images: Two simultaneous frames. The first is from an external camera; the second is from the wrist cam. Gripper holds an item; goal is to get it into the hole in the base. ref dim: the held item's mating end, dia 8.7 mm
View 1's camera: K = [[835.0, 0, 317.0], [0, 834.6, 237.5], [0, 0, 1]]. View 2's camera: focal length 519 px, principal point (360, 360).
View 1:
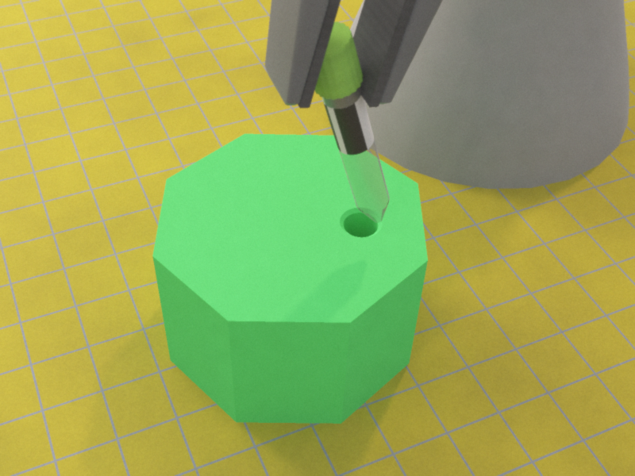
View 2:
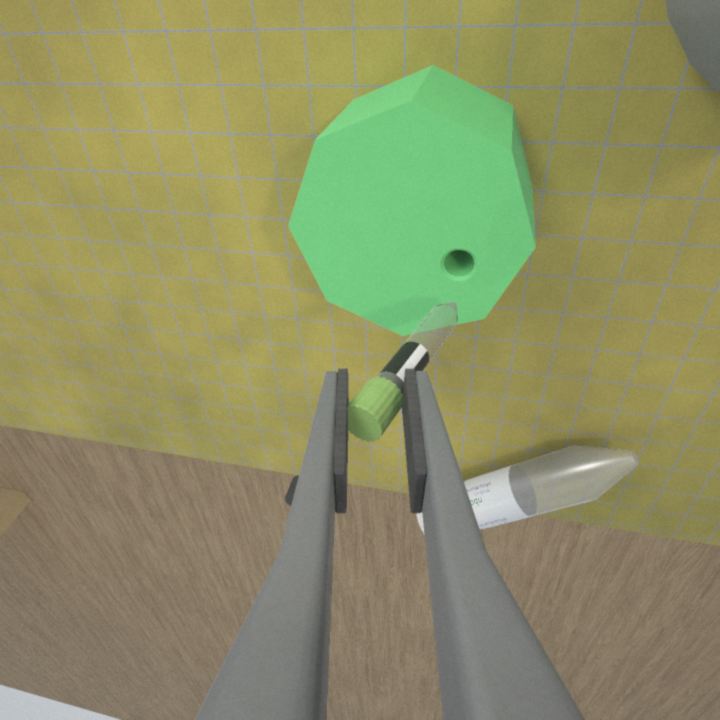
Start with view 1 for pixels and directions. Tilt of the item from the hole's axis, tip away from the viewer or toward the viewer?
Away
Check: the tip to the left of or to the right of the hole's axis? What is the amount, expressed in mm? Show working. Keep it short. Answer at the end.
Tip at (378, 219), hole at (360, 222)
Gap along the axis ≈ 9.2 mm
Pushed straight in, it lands at (375, 244)
Its miss has a component of 16.6 px to the right
Scale that way ≈ 3.73 px/mm
Offset = 16.6 / 3.73 = 4.5 mm
Final answer: Right, 4.5 mm
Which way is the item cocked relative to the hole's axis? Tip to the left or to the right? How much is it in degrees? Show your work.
Tip at (378, 219)
50 mm back along its center line: (335, 72)
If it were straight, that would be at (396, 54)
The difference has a component of 58.9 px to the left
At about 4.69 px/mm, that's 58.9 / 4.69 = 12.6 mm
Its tail end leans asin(12.6 / 50) = 15° that way, so its tip points to the right
Final answer: Right, 15°
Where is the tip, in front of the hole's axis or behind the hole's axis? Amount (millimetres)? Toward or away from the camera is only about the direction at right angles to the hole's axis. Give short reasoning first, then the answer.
View 1: tip at (378, 219), hole at (360, 222)
View 2: tip at (453, 304), hole at (458, 265)
Let g be the gap along the axis, d the offset away from view 1's camera, and s the offset to the right in view 1
s ≈ 4.5 mm
In view 1 it looks 1.1 mm out along the axis: 0.71 g + 0.7 d - 0.01 s = 1.1
In view 2 it looks 12.2 mm out along the axis: 0.49 g - 0.79 d + 0.38 s = 12.2
Solving: g = 9.1 mm, d = -7.6 mm
Final answer: In front, 7.6 mm
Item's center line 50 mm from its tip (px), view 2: (379, 400)
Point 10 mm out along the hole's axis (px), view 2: (455, 281)
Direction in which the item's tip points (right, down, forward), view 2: [0.49, -0.55, 0.68]
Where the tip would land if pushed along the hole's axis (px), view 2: (456, 289)
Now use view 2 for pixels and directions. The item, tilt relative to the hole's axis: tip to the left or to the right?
Right
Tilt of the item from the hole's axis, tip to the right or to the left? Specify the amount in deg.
Right, 16°
